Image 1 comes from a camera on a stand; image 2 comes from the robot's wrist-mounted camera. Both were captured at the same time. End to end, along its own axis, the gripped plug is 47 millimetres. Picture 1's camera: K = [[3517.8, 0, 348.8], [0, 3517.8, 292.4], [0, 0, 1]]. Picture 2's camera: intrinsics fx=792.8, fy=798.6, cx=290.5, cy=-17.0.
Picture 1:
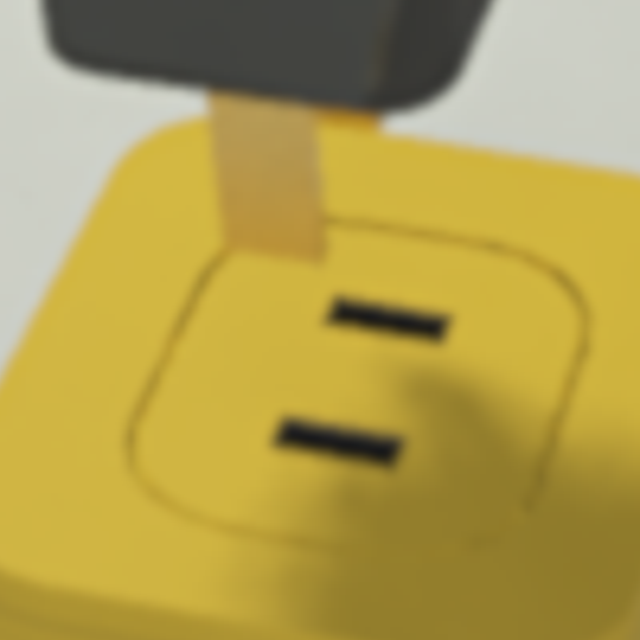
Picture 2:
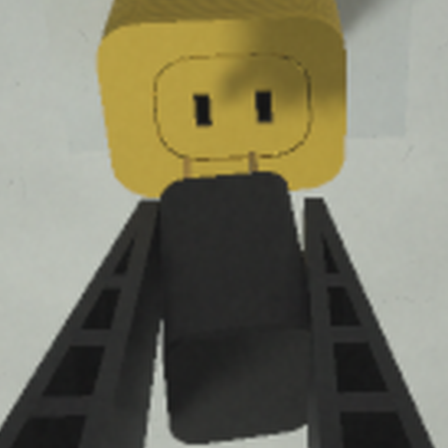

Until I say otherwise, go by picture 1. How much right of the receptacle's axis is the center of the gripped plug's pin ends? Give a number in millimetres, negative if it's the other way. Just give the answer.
-3.7

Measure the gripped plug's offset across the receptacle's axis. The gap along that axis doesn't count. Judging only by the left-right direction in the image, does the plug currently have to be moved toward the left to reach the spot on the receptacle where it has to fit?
No

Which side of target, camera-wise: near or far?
Far.

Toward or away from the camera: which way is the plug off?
Away from the camera

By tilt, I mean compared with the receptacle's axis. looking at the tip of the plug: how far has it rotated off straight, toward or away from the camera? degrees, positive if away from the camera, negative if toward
+5°
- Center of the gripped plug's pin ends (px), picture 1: (307, 187)
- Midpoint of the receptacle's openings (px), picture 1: (363, 379)
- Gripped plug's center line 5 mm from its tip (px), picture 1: (300, 126)
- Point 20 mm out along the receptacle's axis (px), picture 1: (367, 123)
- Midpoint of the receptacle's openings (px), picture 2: (233, 108)
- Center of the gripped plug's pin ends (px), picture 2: (219, 165)
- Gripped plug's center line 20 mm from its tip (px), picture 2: (227, 244)
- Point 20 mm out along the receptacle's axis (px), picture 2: (231, 172)
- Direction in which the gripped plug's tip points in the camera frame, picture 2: [-0.15, -0.48, 0.86]
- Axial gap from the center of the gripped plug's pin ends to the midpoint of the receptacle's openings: 12.3 mm
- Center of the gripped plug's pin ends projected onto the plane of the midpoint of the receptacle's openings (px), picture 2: (221, 127)
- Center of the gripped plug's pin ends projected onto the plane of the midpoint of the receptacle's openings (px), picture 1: (306, 340)

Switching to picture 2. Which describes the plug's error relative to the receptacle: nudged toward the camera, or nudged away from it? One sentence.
It's nudged away from the camera.

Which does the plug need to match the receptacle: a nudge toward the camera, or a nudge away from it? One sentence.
It needs a nudge toward the camera.
